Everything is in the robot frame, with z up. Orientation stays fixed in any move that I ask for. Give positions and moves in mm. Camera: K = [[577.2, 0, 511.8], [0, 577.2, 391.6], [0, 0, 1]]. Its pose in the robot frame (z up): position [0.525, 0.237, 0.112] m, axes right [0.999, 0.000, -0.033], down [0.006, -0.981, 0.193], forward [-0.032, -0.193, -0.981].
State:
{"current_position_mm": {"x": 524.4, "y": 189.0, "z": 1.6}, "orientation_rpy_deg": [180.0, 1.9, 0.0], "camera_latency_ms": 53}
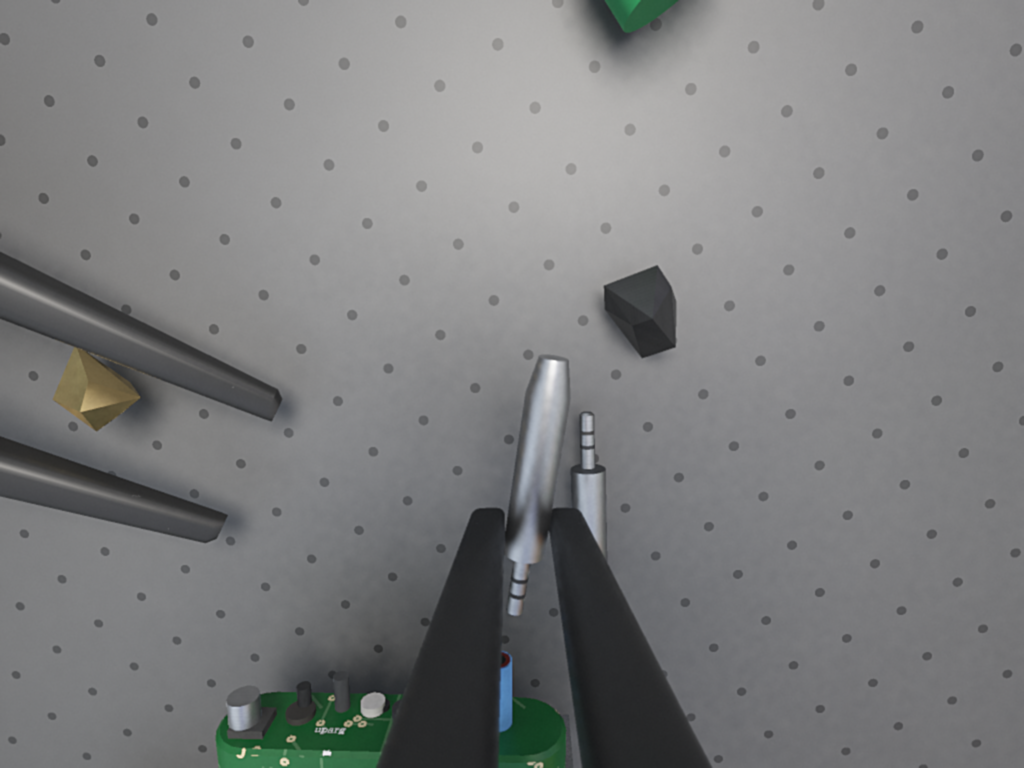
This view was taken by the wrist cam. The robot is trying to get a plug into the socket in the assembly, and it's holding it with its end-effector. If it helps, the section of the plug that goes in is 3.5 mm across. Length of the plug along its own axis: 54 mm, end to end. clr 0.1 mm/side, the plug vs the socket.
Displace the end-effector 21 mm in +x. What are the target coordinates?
{"x": 545.4, "y": 189.0, "z": 1.6}

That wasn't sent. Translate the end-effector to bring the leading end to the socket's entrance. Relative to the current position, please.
{"x": -3.6, "y": -12.8, "z": -2.4}
